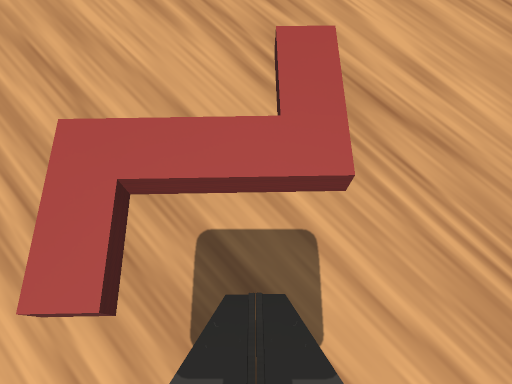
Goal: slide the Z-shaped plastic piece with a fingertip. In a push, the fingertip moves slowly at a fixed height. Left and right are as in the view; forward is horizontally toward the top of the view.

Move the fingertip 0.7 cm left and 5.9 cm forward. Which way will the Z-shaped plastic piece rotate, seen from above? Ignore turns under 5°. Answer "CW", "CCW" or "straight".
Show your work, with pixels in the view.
The push goes from (255, 305) to (236, 129).
In the view, it goes mostly up.
The center of mass is at (204, 155).
The push's line passes right of the center of mass.
Pushing up, right of the center of mass, turns it counterclockwise.
Answer: CCW

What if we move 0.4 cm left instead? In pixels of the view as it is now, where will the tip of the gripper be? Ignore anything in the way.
(239, 305)
